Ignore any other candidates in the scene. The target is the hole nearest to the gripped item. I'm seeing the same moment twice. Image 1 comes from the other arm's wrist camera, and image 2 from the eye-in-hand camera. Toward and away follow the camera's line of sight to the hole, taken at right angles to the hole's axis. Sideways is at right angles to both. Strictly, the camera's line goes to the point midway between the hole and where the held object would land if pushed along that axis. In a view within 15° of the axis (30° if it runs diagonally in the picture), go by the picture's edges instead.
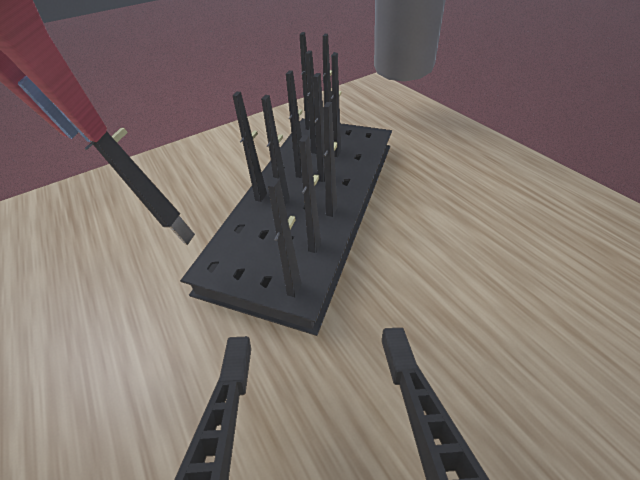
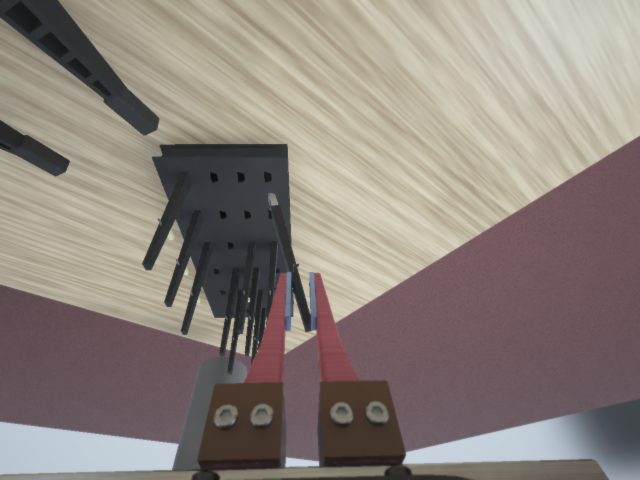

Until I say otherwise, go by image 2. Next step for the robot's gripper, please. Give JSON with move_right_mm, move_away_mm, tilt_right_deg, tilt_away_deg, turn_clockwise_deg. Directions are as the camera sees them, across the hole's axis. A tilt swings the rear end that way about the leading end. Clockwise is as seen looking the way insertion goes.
{"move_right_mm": -3.7, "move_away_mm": 3.7, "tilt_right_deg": -11, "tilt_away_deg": 7, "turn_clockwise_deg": 0}
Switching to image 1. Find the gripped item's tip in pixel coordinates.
(188, 239)
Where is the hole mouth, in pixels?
(212, 266)
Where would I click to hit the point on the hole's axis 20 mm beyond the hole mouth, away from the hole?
(201, 243)
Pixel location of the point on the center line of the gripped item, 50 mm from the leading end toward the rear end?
(122, 163)
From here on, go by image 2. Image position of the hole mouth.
(267, 177)
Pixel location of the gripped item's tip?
(271, 197)
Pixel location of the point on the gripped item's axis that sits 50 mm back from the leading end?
(288, 256)
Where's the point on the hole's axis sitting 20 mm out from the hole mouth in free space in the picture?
(265, 196)
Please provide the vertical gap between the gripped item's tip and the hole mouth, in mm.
25 mm
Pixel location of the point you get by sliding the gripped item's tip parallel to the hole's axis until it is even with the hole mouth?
(274, 173)
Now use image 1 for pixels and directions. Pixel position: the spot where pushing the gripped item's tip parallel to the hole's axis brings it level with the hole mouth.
(203, 268)
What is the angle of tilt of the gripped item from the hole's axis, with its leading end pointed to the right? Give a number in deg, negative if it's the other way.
12
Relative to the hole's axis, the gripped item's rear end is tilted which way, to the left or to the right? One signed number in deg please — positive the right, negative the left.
-12
